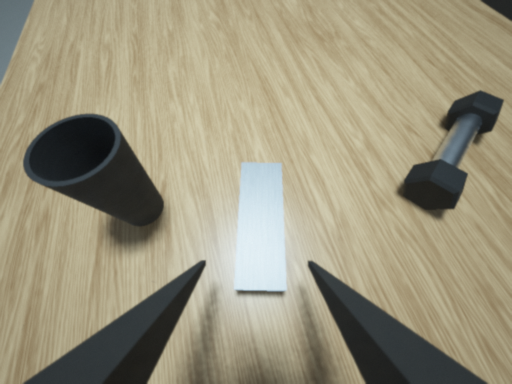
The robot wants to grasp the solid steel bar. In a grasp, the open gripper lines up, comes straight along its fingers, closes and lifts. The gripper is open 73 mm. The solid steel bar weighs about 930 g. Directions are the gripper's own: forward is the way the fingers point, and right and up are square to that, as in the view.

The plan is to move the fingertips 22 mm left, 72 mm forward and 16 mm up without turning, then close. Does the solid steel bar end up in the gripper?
No

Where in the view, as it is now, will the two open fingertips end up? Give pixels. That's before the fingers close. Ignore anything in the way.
(201, 221) and (270, 221)

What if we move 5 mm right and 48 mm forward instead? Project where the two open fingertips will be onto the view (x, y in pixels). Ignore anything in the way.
(223, 243) and (301, 243)

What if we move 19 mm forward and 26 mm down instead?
(211, 285) and (301, 285)

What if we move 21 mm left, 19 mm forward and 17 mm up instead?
(185, 232) and (276, 232)
